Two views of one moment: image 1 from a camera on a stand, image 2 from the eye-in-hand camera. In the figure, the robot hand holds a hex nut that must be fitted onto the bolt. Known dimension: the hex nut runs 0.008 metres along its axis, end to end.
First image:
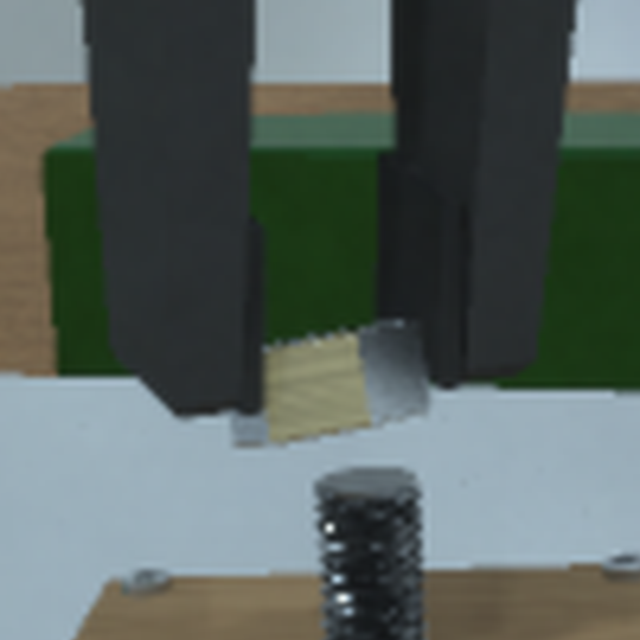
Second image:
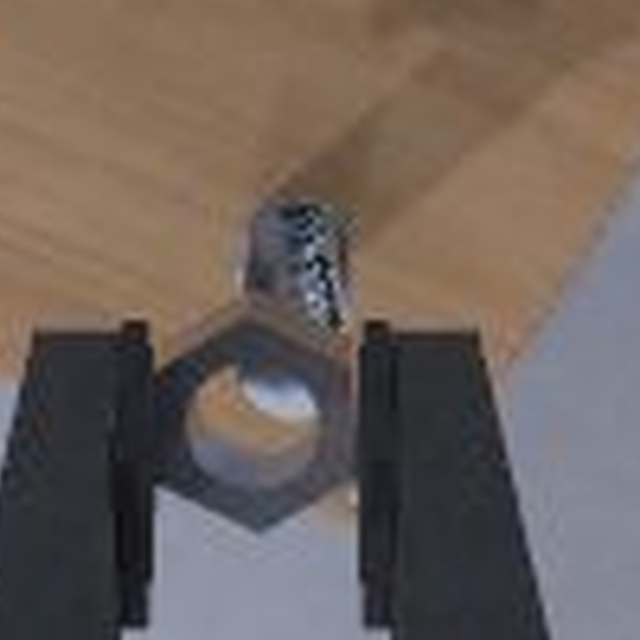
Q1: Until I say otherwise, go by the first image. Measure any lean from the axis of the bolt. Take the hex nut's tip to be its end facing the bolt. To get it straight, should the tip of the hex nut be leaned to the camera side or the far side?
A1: Lean it 11° to the far side.
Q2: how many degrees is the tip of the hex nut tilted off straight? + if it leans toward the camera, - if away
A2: +11°
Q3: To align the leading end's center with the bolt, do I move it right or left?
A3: right
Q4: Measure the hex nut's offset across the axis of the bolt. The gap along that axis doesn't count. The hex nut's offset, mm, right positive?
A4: -2.8 mm
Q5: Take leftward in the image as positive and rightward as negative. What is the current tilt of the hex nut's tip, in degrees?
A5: -7°
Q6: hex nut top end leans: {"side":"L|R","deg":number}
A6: {"side":"L","deg":7}
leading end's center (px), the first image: (333, 430)
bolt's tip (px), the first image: (366, 479)
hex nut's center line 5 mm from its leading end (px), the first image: (323, 376)
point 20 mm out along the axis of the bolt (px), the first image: (356, 264)
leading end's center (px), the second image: (261, 392)
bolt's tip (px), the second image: (293, 373)
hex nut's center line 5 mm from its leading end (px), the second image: (256, 412)
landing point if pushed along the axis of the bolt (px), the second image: (262, 362)
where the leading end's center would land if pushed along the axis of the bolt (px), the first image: (336, 481)
